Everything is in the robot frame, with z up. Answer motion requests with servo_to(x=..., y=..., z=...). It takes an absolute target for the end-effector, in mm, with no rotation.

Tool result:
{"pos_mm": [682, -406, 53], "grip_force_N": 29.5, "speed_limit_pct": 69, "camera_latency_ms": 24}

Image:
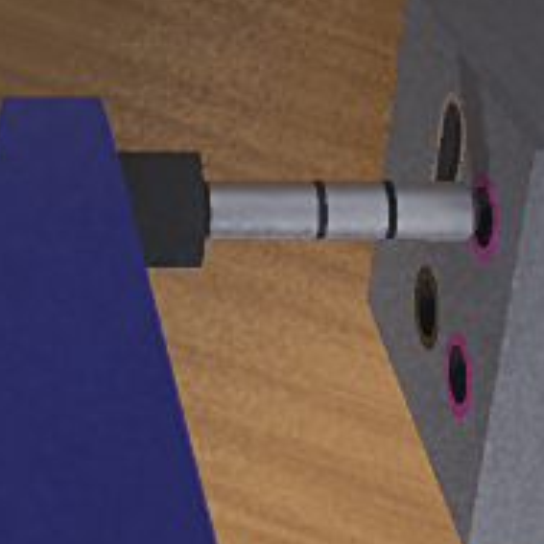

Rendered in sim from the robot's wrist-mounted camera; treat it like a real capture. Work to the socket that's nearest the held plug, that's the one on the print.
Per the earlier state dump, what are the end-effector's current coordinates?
[682, -406, 53]
